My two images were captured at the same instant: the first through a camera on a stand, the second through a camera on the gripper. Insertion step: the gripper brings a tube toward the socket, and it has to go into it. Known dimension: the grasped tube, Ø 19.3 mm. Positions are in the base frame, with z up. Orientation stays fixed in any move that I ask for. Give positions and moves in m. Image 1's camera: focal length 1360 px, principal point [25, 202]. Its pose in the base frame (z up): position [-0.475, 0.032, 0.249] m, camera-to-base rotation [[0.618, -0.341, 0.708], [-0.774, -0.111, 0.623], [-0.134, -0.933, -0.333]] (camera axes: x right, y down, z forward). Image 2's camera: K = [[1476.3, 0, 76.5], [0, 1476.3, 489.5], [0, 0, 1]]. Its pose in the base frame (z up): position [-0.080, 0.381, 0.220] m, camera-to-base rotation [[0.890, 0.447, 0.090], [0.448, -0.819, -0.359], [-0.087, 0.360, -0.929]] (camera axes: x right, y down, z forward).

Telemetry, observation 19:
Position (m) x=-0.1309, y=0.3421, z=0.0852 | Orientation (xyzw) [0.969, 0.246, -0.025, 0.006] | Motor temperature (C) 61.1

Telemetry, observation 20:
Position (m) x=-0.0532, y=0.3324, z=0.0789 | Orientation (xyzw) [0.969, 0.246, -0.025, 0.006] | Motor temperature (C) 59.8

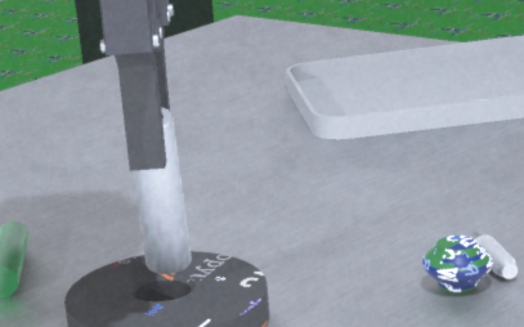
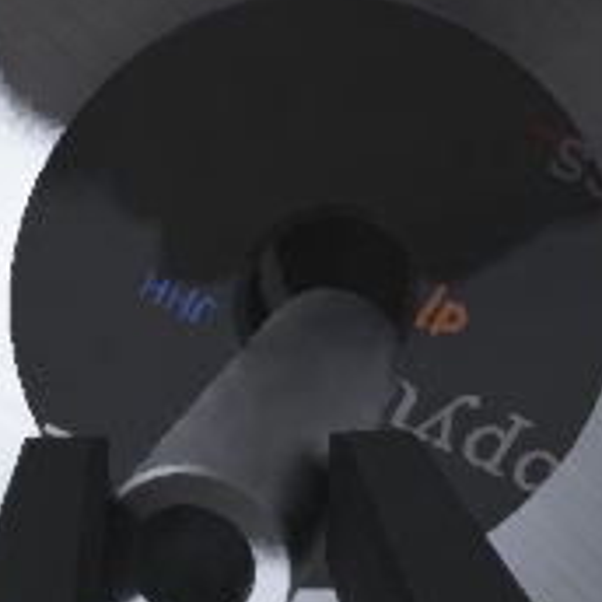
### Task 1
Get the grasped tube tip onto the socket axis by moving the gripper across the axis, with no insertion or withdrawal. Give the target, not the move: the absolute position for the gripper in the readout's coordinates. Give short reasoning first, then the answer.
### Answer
Now at x=-0.0532, y=0.3324, z=0.0789
Move by x=-0.0007, y=0.0044, z=0.0000
x: -0.0532 - 0.0007 = -0.0539
y: 0.3324 + 0.0044 = 0.3368
z: 0.0789 + 0.0000 = 0.0789
Answer: x=-0.0539, y=0.3368, z=0.0789

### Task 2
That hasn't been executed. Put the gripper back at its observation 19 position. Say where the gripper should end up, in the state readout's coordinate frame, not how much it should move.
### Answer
x=-0.1309, y=0.3421, z=0.0852

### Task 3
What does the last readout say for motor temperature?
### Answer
59.8 C
